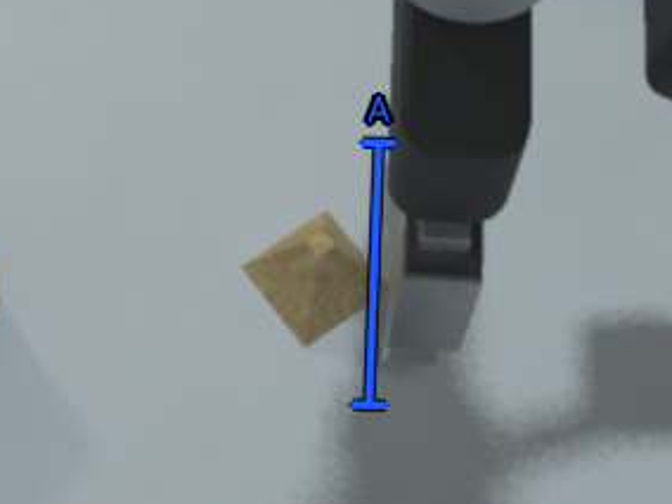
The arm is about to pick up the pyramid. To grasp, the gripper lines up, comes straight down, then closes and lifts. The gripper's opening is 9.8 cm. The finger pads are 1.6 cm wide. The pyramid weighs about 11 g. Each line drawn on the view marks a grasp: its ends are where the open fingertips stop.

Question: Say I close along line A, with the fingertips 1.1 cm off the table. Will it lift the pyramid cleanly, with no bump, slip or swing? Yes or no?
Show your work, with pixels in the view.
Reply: Open fingertips: (368, 405) and (378, 142)
Way in: clear.
The fingers overlap it by 1.0 cm from their tips.
They meet a corner or a slope.
That's too steep for friction to hold.
Answer: No
